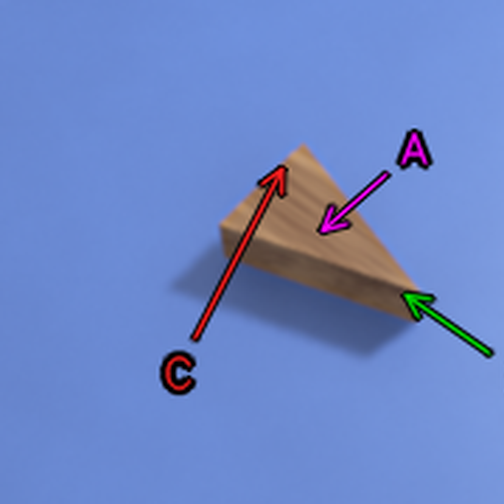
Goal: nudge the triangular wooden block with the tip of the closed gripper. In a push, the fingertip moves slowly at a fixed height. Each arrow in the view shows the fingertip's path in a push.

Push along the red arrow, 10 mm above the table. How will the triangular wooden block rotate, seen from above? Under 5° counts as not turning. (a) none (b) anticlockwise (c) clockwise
c
